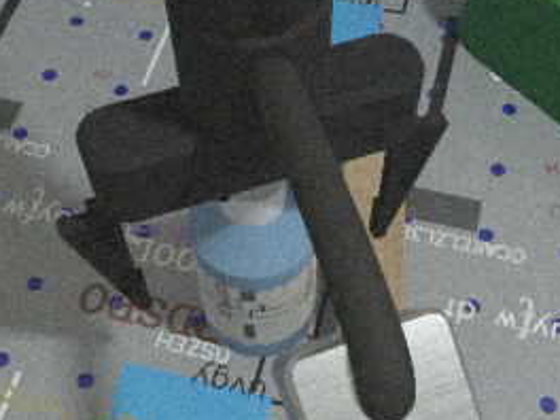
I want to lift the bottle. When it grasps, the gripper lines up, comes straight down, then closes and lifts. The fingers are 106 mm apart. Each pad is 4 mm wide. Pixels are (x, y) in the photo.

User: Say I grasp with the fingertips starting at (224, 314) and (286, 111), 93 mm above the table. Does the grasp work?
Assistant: Yes.
